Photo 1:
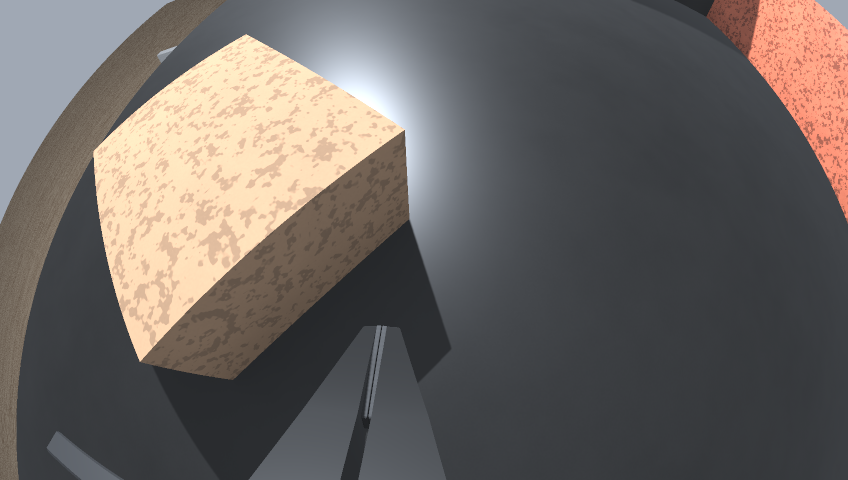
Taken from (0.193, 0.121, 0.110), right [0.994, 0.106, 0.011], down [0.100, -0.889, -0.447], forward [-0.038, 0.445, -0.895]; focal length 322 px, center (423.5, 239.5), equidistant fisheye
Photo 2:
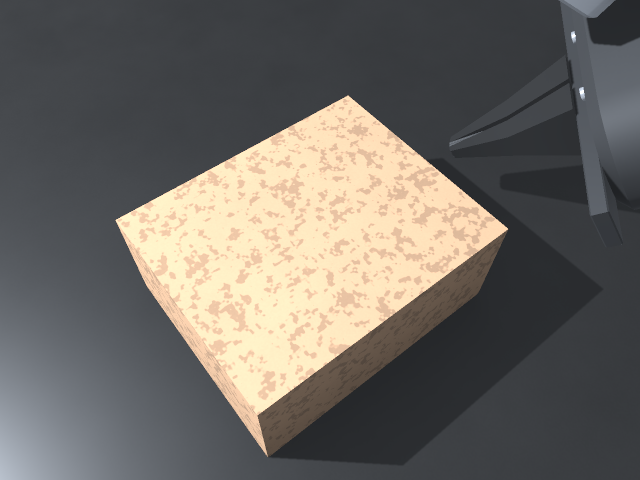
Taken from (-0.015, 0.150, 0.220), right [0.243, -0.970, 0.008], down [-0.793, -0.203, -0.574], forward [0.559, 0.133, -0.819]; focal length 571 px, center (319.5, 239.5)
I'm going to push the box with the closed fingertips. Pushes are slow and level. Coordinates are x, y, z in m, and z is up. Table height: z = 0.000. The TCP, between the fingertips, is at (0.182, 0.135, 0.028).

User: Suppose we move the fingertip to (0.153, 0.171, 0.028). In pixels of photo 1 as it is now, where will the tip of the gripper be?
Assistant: (311, 203)

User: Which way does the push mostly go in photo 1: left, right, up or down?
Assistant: up

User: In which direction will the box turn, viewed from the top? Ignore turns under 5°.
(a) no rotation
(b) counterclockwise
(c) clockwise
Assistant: b

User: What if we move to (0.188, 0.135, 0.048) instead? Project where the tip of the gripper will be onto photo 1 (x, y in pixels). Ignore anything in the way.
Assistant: (403, 317)

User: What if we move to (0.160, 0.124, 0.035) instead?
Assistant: (287, 354)

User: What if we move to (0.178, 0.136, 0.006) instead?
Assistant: (377, 338)

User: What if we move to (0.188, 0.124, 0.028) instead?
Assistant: (399, 378)

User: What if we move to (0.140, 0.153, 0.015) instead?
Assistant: (275, 266)

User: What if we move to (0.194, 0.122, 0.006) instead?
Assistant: (424, 386)
